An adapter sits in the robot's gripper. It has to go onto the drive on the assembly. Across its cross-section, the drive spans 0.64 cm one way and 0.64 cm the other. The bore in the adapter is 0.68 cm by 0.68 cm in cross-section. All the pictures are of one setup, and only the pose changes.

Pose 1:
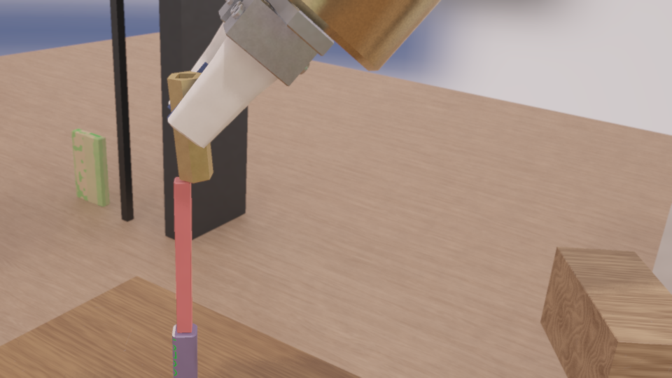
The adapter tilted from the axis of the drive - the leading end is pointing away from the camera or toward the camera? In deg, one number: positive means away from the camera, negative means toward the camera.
1

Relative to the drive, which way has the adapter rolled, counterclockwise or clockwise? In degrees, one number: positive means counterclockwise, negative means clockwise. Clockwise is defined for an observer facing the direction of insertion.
-9

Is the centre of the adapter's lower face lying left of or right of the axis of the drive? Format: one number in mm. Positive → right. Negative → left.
5.5

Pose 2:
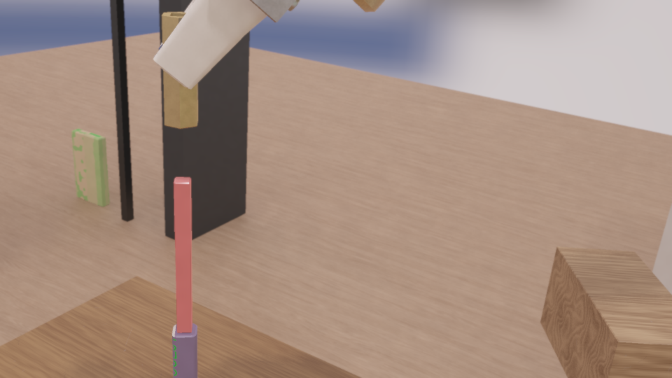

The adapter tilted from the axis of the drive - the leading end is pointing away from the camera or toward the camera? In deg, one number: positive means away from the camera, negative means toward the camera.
0

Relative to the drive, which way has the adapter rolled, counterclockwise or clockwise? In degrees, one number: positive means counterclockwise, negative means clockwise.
0

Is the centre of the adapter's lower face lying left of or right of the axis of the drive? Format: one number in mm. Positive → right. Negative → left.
0.0

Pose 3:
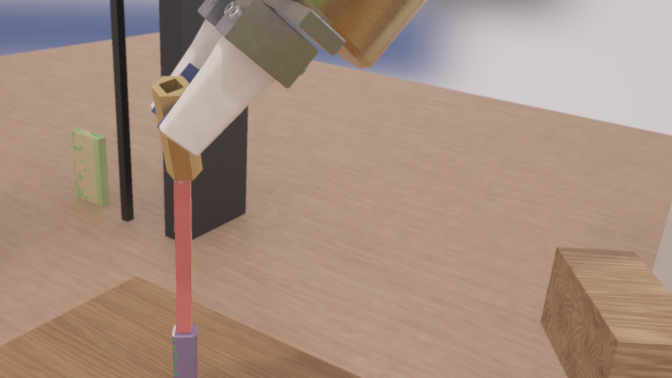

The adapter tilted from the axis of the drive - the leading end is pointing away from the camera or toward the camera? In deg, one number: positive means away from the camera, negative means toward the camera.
21

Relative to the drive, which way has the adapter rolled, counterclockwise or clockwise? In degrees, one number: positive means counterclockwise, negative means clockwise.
30

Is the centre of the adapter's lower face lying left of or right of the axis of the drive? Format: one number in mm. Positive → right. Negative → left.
1.0

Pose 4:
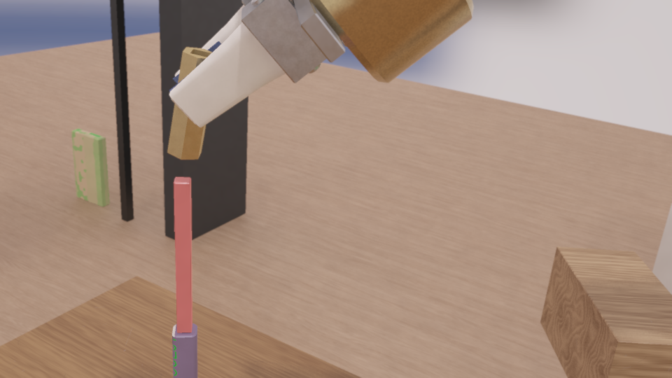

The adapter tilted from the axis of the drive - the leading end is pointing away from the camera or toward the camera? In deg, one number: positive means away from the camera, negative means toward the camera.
4

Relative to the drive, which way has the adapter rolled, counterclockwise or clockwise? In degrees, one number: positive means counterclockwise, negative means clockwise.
-7

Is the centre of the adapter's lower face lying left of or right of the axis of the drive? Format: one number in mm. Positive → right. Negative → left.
0.9

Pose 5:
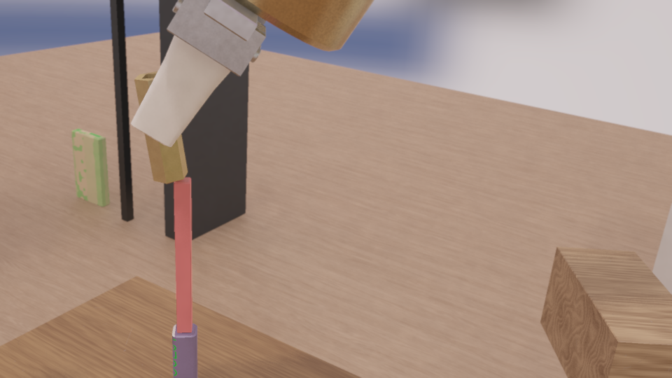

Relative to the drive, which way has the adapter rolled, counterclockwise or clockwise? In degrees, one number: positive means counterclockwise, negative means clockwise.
-8

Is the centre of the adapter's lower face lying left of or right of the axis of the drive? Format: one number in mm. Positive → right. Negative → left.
-4.5

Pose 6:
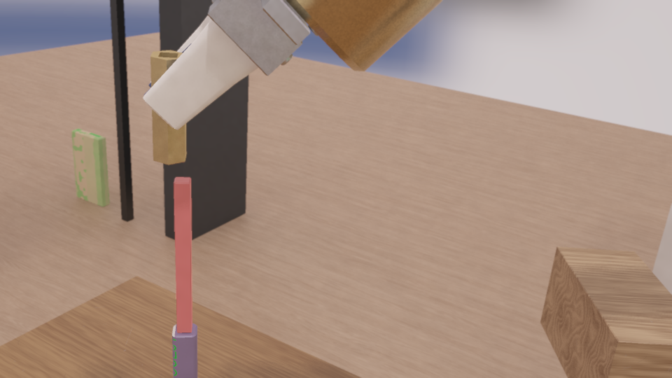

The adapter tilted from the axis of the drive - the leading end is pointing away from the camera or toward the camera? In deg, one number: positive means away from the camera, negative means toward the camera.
3

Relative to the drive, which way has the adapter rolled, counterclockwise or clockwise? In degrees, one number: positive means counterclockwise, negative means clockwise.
0

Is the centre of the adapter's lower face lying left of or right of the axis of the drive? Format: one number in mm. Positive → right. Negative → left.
-4.6

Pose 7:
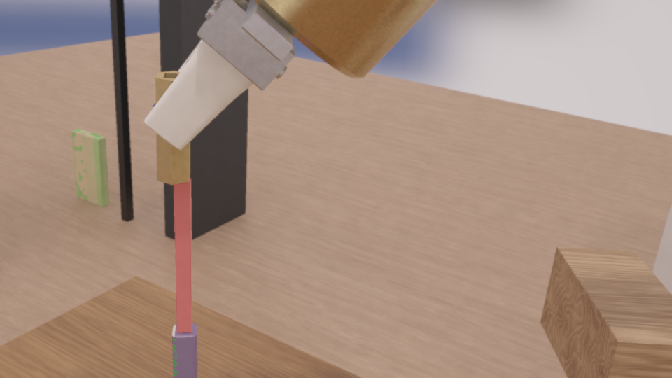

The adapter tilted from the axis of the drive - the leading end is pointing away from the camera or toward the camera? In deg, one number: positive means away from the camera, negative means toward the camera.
2

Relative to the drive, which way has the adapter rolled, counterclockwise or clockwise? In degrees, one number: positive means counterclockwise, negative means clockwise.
0

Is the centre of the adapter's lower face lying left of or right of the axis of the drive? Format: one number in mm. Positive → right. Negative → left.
-3.4

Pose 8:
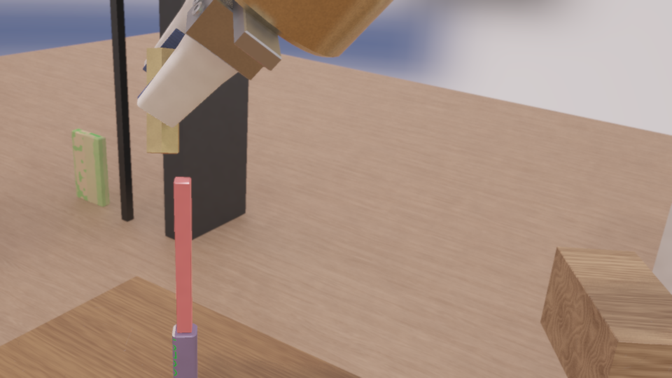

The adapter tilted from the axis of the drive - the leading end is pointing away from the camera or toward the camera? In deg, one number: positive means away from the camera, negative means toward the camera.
-18

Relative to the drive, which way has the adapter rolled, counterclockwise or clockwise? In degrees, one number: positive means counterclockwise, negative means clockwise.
2

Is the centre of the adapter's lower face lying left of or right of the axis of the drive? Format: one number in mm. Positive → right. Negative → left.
-7.4
